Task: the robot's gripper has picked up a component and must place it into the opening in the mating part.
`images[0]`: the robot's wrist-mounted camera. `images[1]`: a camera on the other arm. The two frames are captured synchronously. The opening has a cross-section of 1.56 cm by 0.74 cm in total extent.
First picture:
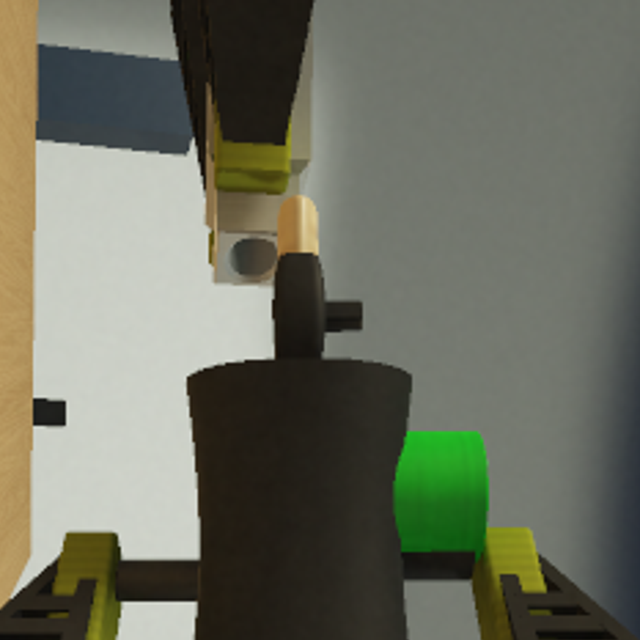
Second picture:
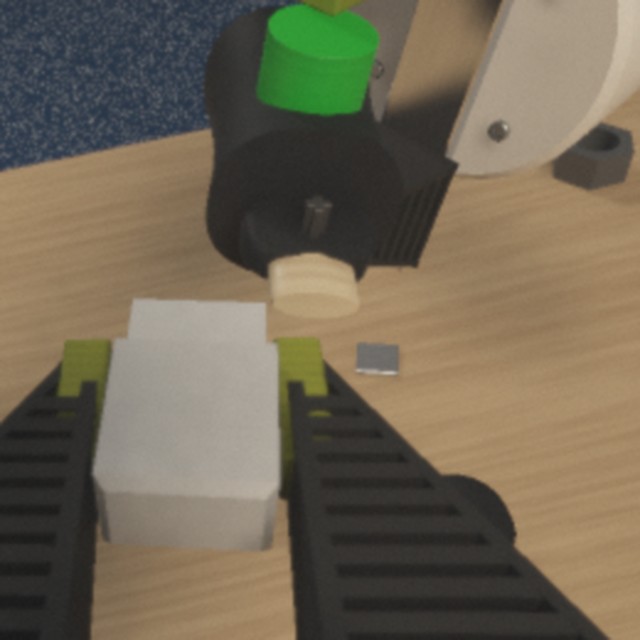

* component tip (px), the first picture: [297, 215]
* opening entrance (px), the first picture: [253, 261]
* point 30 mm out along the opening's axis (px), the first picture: [249, 452]
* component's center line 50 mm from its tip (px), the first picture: [300, 578]
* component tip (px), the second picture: [315, 305]
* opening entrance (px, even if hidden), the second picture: [199, 327]
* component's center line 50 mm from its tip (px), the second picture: [290, 124]
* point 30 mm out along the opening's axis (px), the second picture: [207, 214]
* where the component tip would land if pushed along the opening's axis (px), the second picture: [315, 307]
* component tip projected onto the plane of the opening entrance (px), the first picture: [297, 211]
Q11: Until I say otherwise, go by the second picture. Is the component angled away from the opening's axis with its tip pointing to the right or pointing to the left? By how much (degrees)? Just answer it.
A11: right, 3°
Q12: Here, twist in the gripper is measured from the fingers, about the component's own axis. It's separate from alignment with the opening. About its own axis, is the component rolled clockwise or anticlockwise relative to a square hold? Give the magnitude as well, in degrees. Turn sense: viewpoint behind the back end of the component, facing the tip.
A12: 0°
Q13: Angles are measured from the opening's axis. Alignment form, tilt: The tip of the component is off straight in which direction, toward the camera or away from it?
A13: The tip is off straight by 2° away from the camera.
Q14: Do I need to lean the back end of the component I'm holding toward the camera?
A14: No.
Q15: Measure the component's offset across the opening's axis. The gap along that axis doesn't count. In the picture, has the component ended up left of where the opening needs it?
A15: No
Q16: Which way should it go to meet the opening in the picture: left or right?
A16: Left
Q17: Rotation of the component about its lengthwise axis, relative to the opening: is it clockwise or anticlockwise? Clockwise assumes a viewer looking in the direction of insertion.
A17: anticlockwise
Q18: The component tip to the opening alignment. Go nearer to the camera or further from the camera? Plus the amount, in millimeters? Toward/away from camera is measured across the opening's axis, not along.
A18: further, 4.1 mm
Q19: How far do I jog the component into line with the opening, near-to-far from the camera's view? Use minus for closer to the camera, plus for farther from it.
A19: +4.1 mm
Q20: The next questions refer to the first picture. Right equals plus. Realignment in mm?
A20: -6.4 mm
